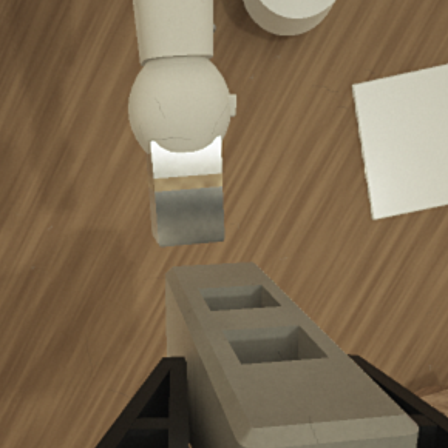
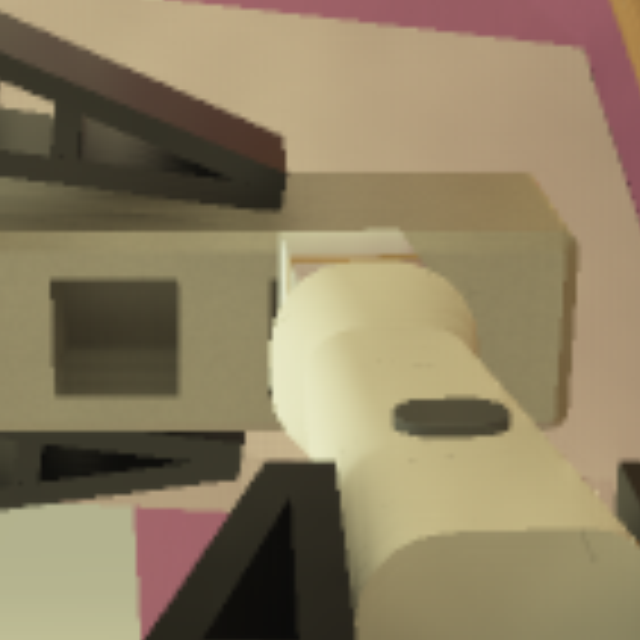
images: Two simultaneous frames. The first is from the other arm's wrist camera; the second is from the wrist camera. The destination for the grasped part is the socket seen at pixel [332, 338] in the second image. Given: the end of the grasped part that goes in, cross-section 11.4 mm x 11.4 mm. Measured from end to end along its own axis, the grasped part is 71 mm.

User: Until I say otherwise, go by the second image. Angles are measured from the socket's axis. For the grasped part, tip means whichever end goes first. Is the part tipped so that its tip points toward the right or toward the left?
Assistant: Its tip points toward the left.

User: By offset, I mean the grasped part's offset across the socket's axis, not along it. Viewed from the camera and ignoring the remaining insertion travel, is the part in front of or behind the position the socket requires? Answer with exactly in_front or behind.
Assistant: in_front
